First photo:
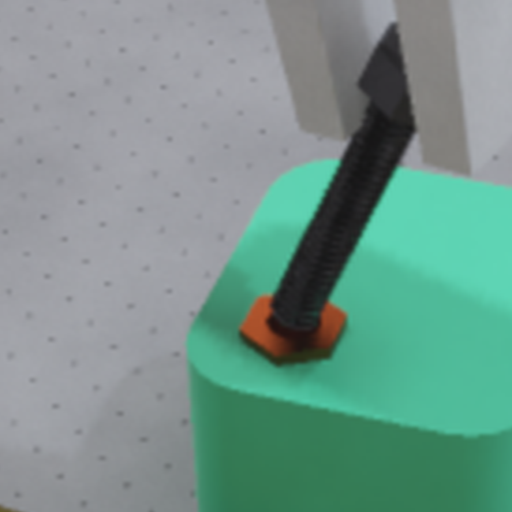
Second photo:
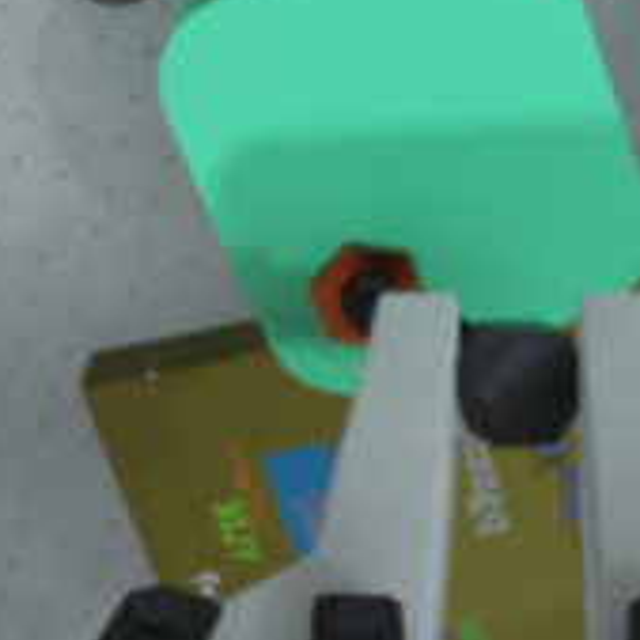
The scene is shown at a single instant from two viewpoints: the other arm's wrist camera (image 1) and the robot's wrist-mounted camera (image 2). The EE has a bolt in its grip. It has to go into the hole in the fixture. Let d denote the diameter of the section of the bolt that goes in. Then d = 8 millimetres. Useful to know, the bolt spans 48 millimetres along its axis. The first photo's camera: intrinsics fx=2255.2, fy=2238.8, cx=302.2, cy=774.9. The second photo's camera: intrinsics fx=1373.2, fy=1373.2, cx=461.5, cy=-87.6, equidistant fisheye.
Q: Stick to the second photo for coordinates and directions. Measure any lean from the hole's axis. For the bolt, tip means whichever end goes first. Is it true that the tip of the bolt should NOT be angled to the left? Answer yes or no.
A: yes

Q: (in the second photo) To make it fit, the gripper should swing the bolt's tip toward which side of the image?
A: Right

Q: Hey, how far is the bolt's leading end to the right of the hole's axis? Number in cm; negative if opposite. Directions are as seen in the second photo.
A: -0.02

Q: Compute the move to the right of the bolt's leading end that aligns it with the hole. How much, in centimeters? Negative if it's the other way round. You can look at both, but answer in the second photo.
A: 0.02

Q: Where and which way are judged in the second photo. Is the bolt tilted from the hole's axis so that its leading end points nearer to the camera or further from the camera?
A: Further

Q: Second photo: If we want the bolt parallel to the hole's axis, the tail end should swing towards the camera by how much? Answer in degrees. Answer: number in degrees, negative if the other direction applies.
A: -13
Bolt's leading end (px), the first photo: [292, 313]
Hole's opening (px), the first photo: [293, 321]
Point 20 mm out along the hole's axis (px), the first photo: [290, 211]
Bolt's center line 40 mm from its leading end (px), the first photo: [400, 102]
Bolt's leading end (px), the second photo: [368, 304]
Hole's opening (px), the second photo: [369, 299]
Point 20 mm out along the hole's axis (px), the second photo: [376, 370]
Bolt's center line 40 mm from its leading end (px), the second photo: [499, 373]
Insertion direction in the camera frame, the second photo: [-0.11, -0.17, 0.98]
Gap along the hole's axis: 0.16 cm
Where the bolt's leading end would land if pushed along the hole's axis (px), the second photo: [368, 299]
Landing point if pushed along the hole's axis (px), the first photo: [292, 321]
